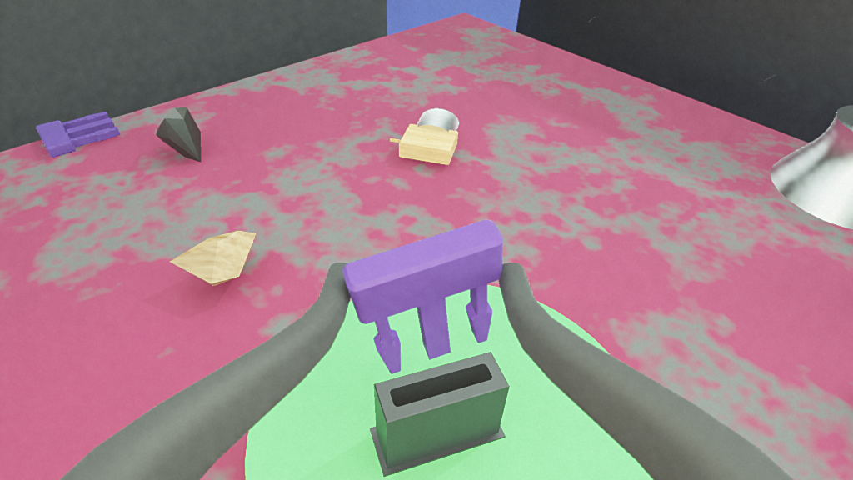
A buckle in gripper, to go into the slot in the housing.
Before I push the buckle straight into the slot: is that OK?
No. Tilt the buckle's top 6° right and 9° farther from the camera, pivoting on its bottom. Shift the buckle 2.5 mm right and 5.7 mm farther from the camera. Then push it straight in.
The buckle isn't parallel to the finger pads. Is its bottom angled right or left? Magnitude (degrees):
5° right
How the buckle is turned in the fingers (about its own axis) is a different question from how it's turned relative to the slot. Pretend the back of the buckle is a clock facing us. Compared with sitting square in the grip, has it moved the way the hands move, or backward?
It has moved backward, 19°.
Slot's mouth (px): (441, 384)
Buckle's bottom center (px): (437, 349)
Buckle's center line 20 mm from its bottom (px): (431, 312)
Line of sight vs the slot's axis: 34°
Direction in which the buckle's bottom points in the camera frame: [0.08, 0.65, 0.76]
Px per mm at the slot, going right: 3.0
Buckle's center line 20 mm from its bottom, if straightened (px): (440, 303)
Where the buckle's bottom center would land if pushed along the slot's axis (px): (433, 398)
